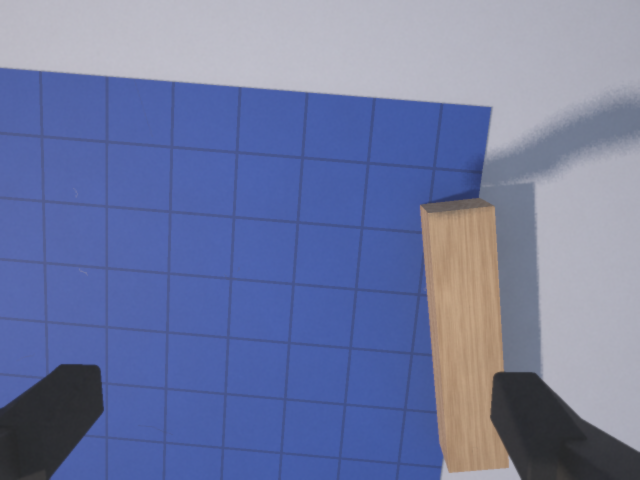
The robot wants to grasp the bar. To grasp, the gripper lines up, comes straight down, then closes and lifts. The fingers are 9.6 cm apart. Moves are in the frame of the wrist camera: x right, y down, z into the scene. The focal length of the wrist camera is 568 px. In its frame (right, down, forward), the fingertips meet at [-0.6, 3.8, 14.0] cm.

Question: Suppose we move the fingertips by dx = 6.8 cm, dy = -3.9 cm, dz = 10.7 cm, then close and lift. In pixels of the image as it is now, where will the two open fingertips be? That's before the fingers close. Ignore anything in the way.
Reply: [352, 234] and [574, 237]

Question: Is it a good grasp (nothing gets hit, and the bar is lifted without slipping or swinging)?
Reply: No.
